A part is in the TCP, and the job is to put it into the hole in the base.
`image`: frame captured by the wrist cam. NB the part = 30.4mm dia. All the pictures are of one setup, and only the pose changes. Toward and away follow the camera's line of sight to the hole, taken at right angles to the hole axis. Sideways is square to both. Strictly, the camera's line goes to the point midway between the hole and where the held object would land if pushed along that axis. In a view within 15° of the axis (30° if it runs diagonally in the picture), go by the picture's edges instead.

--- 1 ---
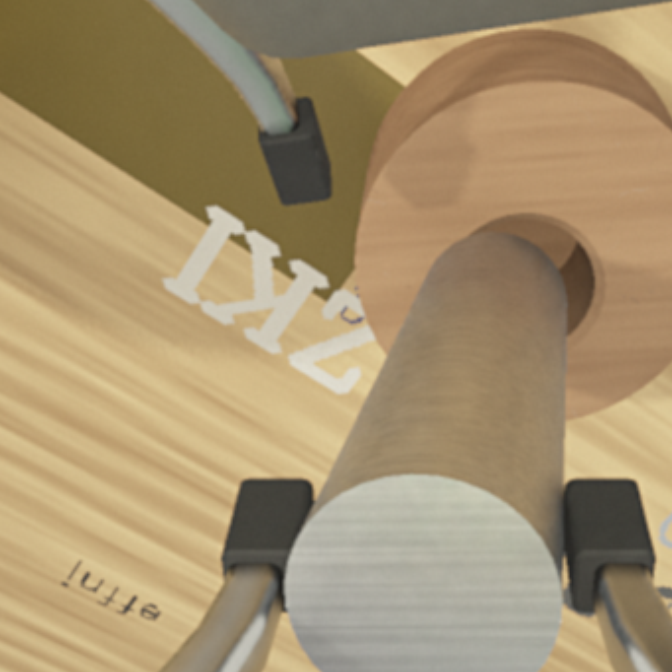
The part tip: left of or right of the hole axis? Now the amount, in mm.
left, 6.6 mm
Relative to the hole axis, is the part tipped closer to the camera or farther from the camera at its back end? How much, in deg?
closer, 11°

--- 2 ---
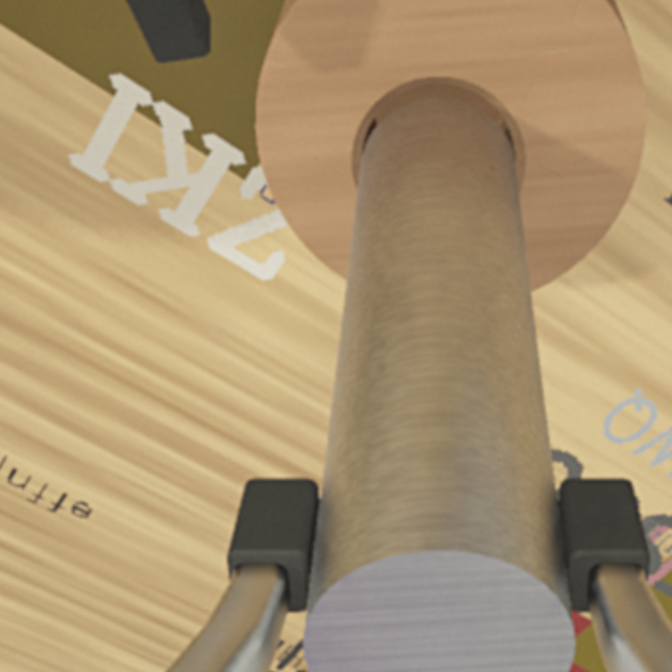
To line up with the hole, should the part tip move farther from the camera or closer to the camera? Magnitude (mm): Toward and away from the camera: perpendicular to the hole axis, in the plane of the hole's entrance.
0.0 mm
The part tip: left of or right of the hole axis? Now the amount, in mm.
left, 0.1 mm
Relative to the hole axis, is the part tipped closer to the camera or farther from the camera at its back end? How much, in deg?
0°

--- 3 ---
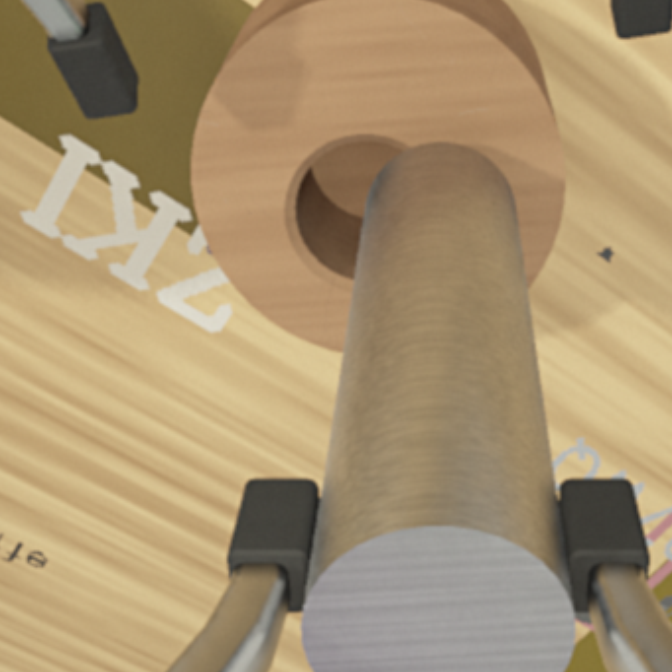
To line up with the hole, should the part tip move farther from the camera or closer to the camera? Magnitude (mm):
farther, 4.1 mm
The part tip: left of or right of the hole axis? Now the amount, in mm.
right, 14.6 mm
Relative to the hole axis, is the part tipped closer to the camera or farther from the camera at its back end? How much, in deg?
closer, 1°

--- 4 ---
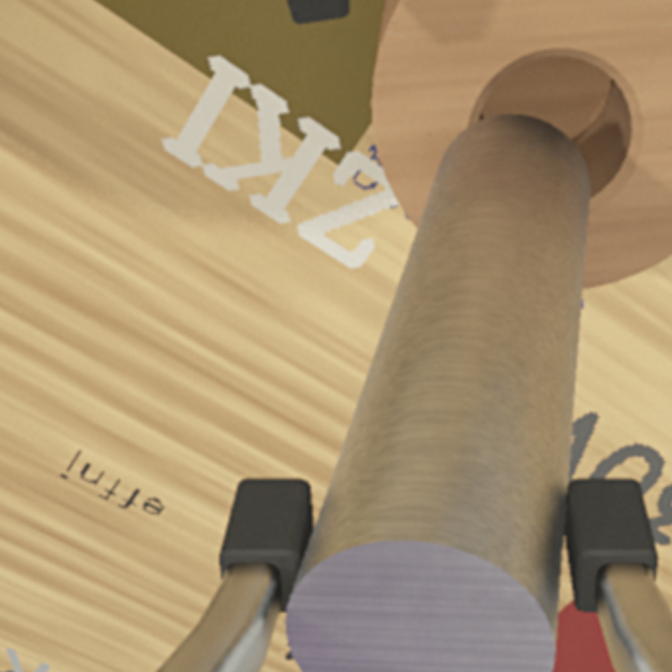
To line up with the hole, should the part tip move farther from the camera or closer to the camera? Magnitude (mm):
closer, 6.1 mm
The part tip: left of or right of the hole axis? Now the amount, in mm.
left, 9.7 mm

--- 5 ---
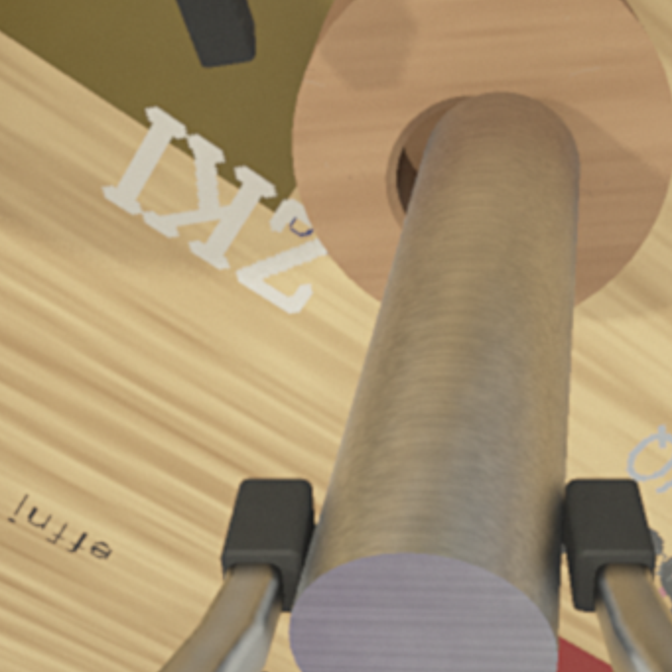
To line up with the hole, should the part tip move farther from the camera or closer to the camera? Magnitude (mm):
farther, 4.5 mm
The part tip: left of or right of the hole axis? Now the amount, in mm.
right, 6.1 mm
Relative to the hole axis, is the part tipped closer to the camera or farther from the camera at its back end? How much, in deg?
farther, 5°

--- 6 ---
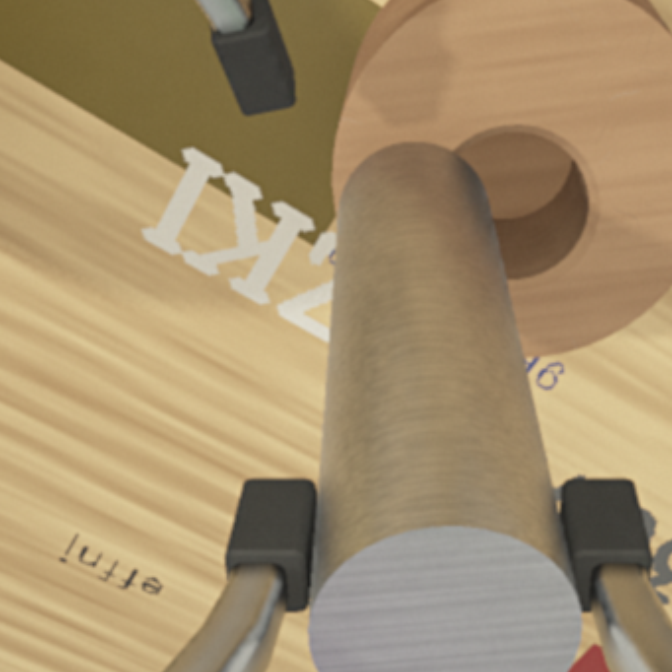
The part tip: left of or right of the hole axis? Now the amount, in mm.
left, 19.8 mm
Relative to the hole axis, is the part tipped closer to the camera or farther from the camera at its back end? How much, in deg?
0°

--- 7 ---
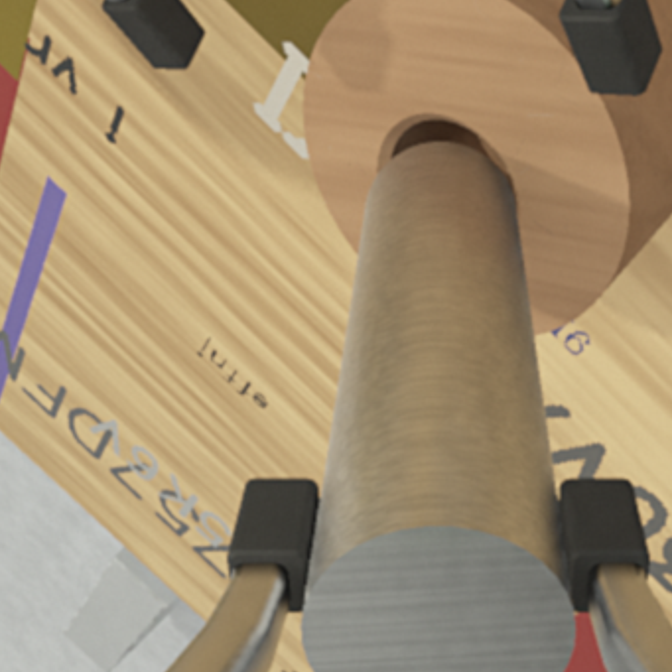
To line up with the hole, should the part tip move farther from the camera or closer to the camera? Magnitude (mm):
farther, 2.6 mm
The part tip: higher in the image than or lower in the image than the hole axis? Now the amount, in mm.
lower, 2.5 mm
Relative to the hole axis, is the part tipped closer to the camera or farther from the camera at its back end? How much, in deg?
closer, 30°

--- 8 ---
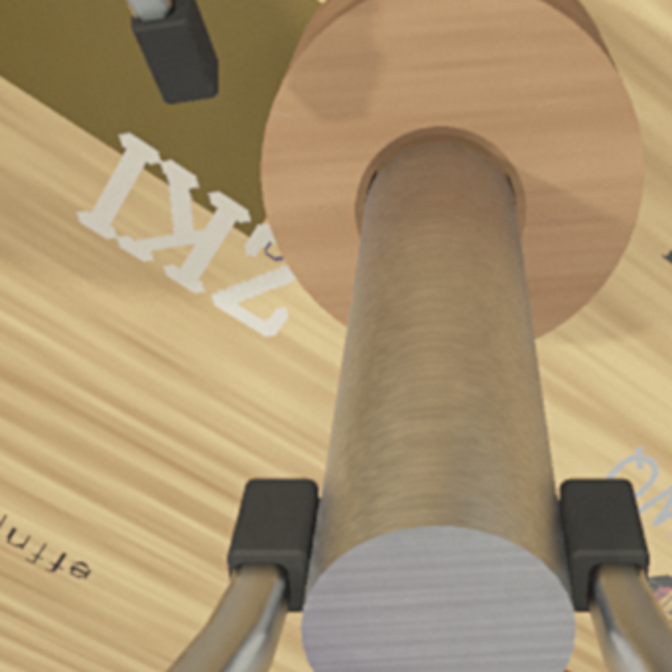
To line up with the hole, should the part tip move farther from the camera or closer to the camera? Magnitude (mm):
0.0 mm
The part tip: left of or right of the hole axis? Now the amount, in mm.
0.0 mm
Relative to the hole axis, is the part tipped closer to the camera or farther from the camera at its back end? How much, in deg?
0°
